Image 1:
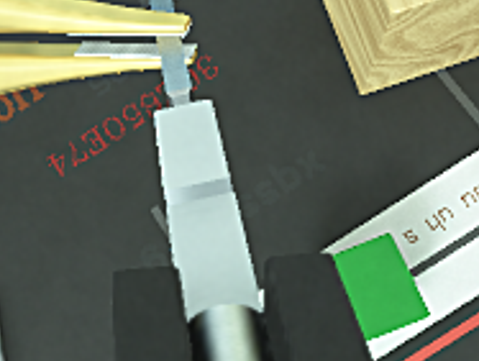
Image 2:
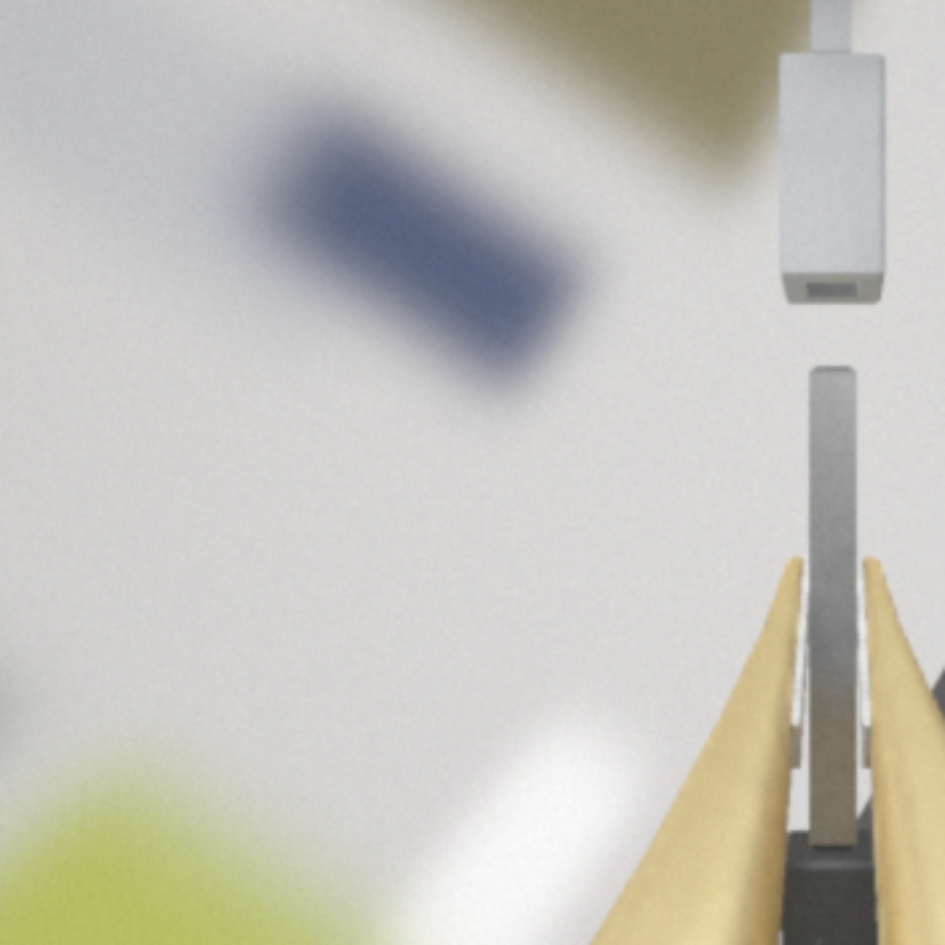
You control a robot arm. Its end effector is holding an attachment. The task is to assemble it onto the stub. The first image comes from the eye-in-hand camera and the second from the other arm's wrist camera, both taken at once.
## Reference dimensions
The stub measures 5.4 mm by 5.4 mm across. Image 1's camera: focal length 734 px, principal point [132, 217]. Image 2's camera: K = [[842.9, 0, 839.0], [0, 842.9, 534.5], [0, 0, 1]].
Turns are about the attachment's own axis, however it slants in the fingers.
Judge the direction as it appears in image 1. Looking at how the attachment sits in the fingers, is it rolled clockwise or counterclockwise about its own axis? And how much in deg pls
counterclockwise, 9.3°
